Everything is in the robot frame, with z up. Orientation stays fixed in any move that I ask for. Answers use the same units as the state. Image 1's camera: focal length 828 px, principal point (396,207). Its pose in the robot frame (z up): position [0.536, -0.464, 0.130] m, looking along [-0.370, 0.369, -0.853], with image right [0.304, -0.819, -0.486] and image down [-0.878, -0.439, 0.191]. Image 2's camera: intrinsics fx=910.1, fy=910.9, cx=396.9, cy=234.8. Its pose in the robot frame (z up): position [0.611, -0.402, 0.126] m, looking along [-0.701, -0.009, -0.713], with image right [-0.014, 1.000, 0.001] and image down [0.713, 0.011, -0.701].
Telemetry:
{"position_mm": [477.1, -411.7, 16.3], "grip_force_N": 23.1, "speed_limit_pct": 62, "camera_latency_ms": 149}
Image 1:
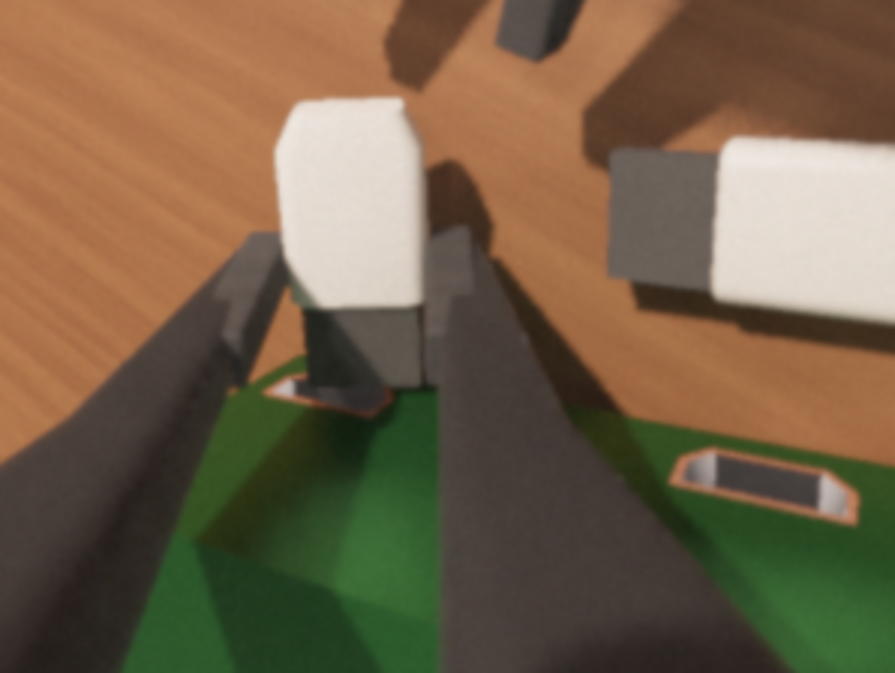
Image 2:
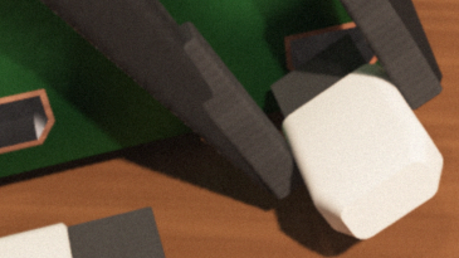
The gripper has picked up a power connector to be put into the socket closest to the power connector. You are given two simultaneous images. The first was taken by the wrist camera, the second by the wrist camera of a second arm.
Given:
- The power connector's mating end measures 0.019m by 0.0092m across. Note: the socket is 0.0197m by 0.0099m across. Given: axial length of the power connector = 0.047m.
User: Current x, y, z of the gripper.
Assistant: [477.1, -411.7, 16.3]
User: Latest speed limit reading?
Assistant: 62%
